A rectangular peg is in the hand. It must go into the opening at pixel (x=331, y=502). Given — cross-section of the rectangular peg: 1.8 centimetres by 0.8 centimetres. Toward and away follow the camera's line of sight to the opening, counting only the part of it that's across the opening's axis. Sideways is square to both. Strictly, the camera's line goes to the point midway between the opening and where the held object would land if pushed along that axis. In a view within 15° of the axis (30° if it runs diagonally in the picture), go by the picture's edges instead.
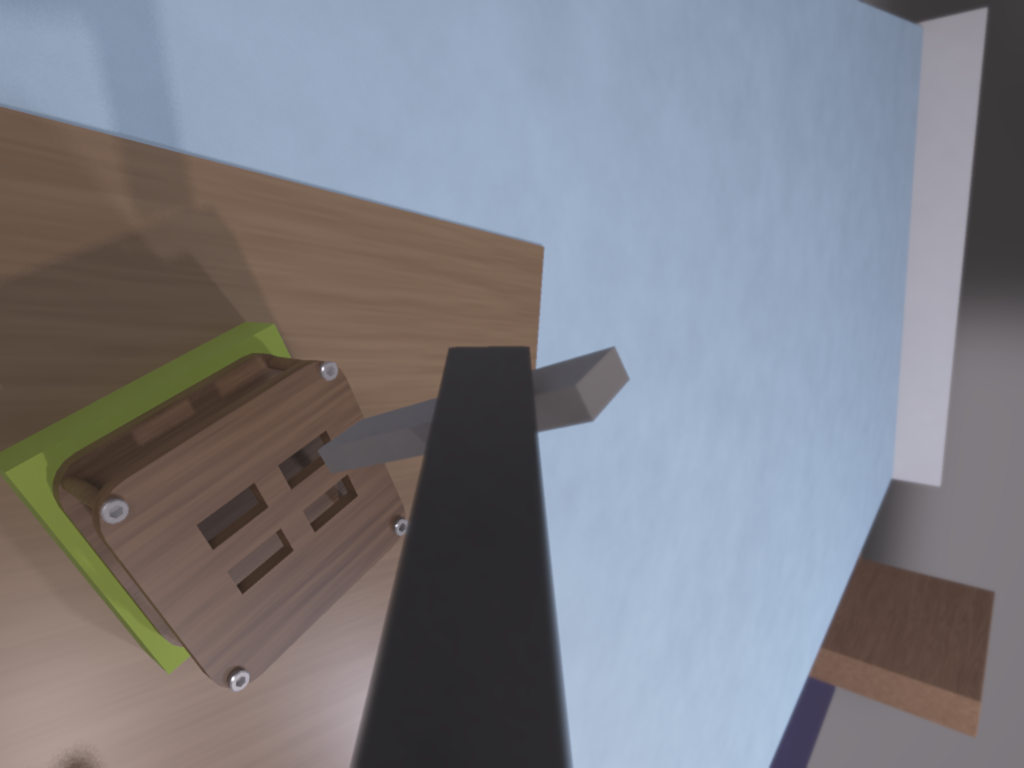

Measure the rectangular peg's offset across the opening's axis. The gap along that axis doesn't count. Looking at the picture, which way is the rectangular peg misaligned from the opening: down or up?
Up

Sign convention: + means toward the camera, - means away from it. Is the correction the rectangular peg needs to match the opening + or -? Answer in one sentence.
The correction is -.

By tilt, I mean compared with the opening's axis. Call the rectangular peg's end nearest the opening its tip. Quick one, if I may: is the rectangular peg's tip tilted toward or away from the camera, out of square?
Away

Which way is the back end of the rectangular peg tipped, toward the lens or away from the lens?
Toward the lens

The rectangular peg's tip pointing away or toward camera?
away

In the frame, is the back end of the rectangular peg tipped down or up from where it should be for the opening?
up

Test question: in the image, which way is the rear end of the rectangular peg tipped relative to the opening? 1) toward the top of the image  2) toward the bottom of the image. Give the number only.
1

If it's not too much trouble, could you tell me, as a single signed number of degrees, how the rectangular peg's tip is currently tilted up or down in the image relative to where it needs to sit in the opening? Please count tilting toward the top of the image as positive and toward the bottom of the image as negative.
-15°

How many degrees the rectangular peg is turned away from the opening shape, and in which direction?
4° clockwise

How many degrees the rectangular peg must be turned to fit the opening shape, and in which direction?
4° counterclockwise

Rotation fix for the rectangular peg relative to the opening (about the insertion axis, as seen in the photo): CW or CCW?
CCW
